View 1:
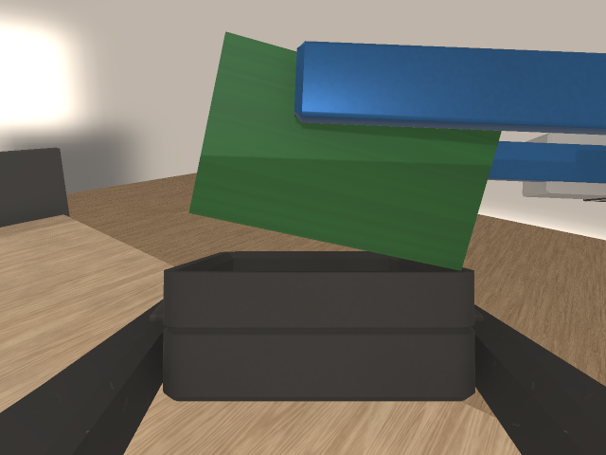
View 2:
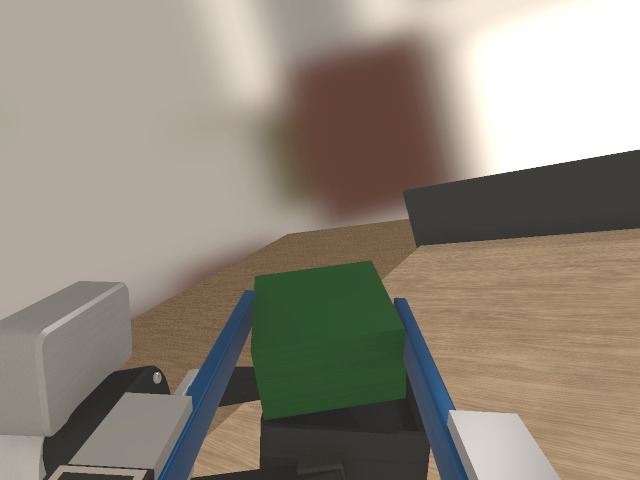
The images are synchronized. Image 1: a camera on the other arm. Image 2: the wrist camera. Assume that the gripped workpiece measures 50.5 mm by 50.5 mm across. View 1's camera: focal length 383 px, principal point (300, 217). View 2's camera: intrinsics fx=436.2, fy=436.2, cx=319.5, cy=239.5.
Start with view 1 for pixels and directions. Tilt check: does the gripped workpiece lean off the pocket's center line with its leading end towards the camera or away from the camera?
Away
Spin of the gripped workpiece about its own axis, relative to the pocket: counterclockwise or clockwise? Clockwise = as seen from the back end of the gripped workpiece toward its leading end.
Counterclockwise
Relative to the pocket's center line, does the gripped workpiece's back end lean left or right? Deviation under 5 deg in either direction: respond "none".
Right
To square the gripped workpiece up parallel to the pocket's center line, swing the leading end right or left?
Right
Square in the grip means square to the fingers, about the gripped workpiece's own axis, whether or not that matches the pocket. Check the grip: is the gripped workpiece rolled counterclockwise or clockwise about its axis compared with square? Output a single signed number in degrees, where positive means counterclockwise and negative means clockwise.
8
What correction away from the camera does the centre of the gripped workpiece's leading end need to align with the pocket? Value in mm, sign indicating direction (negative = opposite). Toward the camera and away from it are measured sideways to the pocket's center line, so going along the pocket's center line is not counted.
7.4
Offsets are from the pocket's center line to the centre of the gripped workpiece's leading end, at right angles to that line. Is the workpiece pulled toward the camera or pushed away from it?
pulled
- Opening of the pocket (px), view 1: (314, 258)
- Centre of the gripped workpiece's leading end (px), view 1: (312, 222)
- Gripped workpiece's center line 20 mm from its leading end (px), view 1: (331, 140)
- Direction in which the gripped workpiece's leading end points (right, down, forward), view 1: [-0.23, 0.97, 0.11]
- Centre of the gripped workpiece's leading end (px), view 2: (327, 362)
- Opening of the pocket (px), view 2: (344, 385)
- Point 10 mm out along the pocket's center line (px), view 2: (345, 362)
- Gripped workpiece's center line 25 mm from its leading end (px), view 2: (321, 309)
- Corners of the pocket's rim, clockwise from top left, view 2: (287, 353), (397, 359), (419, 428), (272, 419)
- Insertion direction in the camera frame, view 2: [-0.05, 0.98, 0.19]
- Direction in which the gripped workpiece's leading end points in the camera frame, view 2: [0.09, 0.91, 0.41]
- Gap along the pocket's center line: 9.5 mm
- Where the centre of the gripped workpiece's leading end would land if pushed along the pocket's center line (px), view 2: (325, 383)
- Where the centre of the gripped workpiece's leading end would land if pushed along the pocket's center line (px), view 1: (312, 261)
